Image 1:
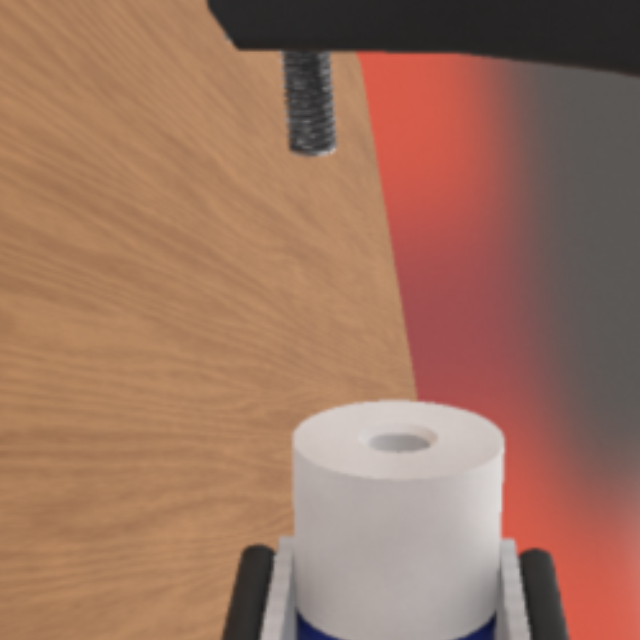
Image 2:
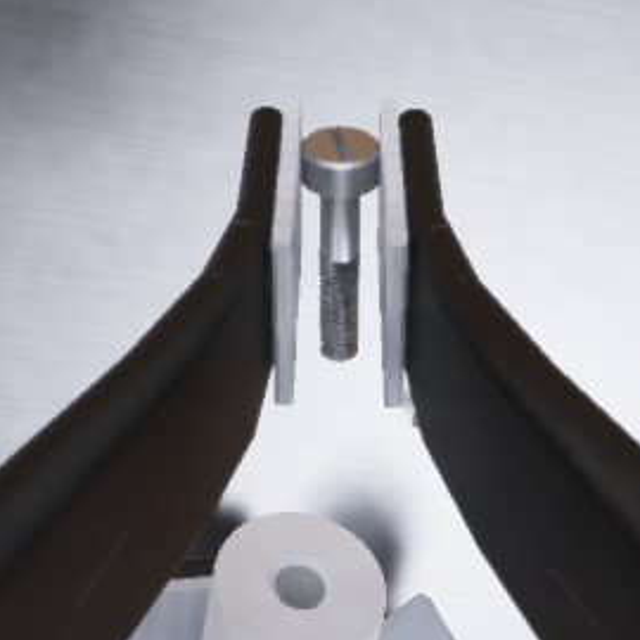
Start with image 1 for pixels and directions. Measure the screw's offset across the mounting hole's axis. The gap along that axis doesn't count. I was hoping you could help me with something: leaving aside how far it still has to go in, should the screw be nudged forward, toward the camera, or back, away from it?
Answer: forward
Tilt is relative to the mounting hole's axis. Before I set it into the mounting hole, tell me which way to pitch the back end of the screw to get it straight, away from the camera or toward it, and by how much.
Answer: Away from the camera by 8°
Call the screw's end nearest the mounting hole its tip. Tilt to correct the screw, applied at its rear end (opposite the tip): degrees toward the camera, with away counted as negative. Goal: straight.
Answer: -8°
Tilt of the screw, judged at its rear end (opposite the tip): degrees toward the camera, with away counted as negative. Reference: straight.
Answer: 8°
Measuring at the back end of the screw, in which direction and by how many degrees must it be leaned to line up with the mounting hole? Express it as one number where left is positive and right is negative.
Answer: -3°
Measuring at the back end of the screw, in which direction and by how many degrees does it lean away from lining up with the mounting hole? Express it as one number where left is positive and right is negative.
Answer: +3°
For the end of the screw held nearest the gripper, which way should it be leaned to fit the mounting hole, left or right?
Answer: right
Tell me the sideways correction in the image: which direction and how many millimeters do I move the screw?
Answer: Right, 6.9 mm
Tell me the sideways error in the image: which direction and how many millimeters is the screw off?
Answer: Left, 6.9 mm
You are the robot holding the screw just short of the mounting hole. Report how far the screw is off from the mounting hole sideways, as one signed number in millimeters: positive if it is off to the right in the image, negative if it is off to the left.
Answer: -6.9 mm
